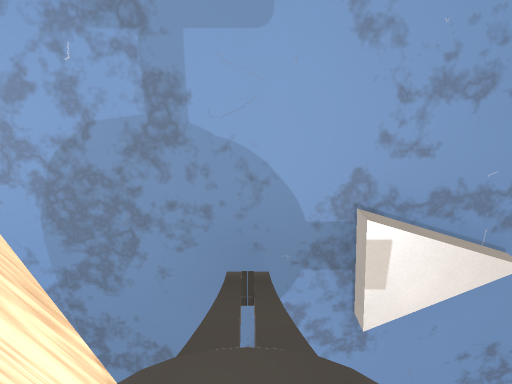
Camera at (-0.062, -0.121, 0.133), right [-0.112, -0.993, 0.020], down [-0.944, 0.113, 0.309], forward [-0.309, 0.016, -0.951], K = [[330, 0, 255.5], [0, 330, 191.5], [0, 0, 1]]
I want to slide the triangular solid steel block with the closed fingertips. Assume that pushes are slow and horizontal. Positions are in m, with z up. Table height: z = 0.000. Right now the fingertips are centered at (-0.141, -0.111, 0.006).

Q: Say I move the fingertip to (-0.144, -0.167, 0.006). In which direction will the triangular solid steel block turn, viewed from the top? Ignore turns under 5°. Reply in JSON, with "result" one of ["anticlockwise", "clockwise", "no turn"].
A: {"result": "no turn"}

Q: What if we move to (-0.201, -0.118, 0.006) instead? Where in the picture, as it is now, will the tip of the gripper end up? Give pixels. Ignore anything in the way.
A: (275, 379)

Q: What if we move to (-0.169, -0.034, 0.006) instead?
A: (90, 344)
